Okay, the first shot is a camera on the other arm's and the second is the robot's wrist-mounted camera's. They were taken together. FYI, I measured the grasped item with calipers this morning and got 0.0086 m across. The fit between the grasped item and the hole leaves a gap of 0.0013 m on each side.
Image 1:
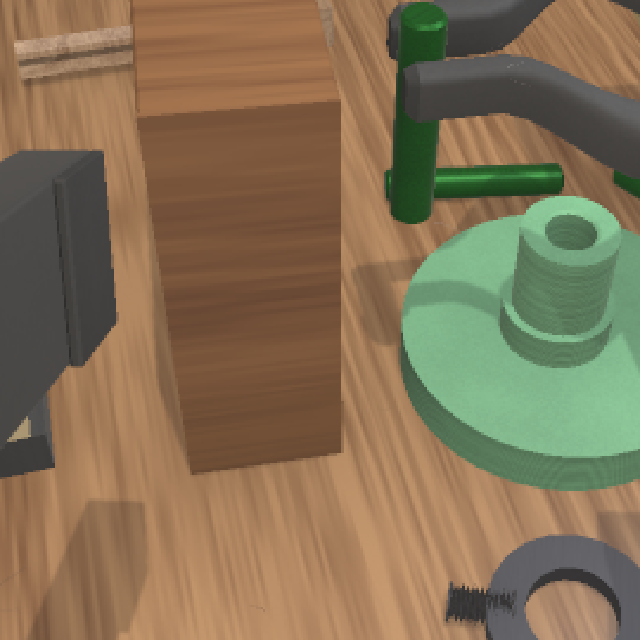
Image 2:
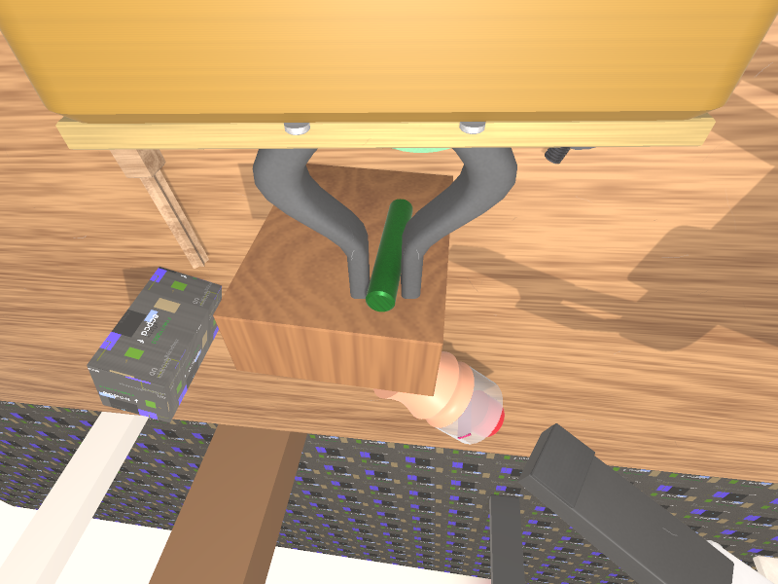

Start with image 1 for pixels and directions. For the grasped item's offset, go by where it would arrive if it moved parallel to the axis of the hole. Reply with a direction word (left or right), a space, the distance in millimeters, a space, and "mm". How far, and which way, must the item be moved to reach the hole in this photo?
right 33.3 mm
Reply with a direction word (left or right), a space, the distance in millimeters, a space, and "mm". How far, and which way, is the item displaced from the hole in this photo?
left 33.3 mm
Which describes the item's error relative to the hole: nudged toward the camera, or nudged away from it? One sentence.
It's nudged toward the camera.
